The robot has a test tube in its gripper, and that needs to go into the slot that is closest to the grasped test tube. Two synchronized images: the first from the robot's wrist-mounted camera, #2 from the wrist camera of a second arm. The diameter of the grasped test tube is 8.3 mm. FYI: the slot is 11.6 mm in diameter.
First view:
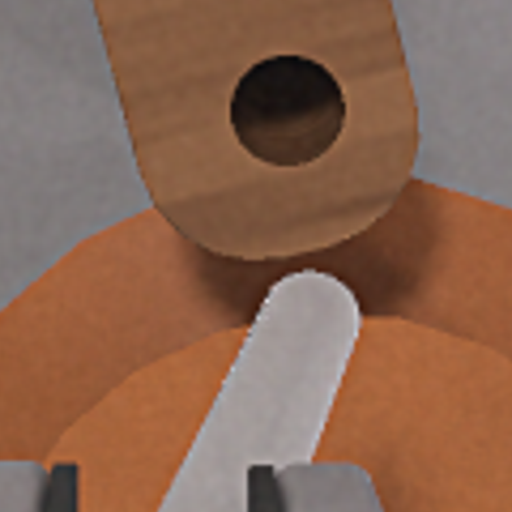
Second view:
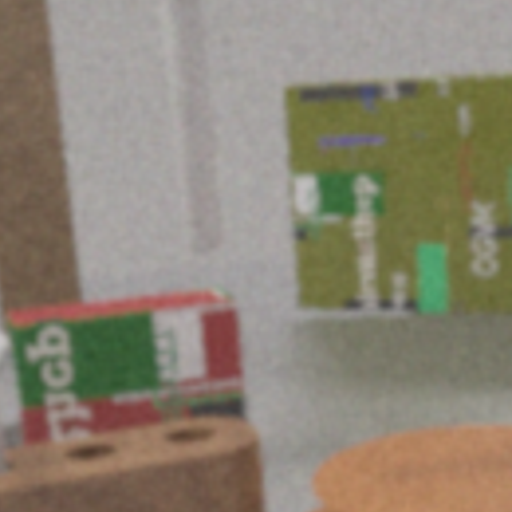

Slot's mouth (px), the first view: x=287, y=111
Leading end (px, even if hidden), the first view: x=312, y=315
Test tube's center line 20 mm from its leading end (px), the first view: x=277, y=394
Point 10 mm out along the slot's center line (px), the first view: x=292, y=136
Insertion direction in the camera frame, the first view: [-0.01, -0.20, 0.98]
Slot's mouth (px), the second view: x=190, y=435
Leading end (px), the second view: x=205, y=246
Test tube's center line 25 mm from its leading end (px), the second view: x=194, y=133
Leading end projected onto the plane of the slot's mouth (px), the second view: x=221, y=431
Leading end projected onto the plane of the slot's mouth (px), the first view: x=290, y=179

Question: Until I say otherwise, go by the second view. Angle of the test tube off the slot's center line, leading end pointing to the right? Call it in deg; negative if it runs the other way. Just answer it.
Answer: 1

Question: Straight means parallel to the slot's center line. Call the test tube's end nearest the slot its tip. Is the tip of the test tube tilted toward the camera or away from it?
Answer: away

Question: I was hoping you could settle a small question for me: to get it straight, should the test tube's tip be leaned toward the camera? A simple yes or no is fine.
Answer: Yes

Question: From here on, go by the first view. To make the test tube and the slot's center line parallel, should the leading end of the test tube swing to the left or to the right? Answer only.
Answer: Left

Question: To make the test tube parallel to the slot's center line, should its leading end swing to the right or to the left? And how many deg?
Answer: 11° left
